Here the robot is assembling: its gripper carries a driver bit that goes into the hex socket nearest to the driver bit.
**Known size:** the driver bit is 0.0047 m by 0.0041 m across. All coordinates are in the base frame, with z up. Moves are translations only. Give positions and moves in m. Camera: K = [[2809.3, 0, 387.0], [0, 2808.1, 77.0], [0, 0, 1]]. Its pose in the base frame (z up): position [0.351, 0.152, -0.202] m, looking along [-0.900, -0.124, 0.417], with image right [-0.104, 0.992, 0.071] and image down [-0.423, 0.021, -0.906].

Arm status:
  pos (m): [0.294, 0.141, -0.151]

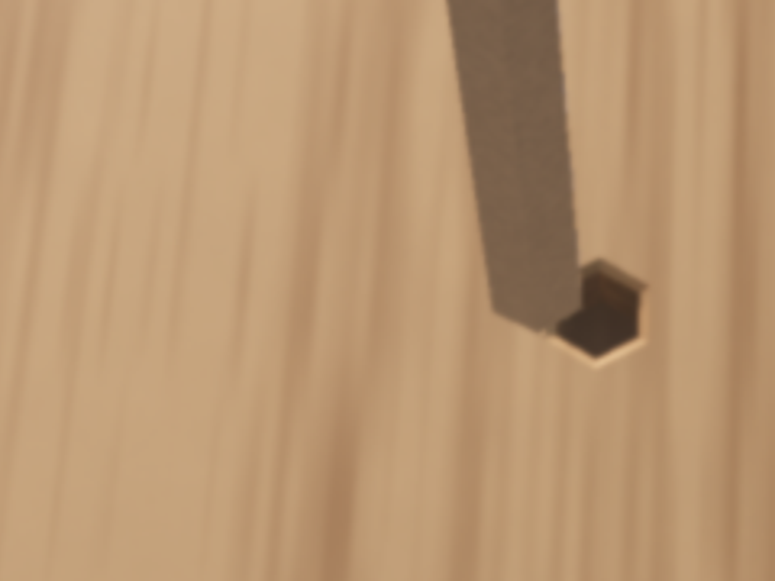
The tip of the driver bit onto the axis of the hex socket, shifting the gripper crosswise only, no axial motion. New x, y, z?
[0.294, 0.143, -0.147]
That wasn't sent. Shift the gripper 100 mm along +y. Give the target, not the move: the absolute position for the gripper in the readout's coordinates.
[0.294, 0.241, -0.151]
